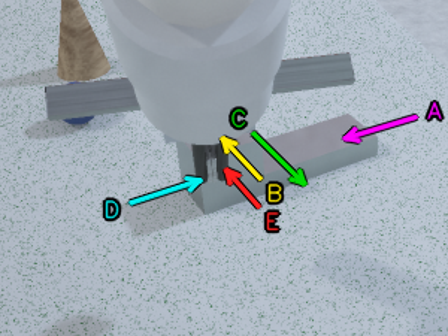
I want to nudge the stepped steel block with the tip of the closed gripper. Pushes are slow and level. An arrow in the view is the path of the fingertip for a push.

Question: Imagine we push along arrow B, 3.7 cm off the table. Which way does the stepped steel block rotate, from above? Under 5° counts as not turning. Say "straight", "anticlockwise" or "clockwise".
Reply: clockwise
